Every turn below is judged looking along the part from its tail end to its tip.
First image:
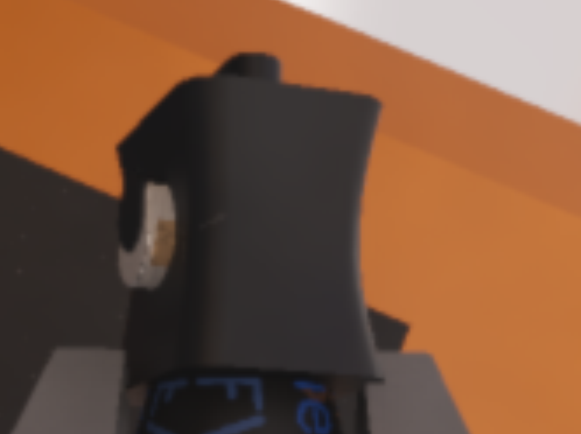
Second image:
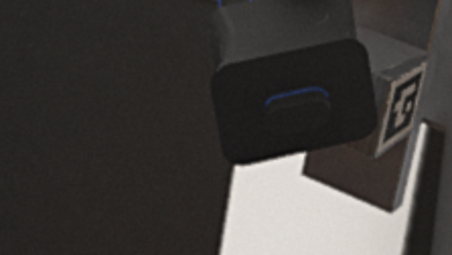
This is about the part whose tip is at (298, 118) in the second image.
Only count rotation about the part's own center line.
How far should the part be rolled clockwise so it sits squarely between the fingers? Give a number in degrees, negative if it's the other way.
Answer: -20.1
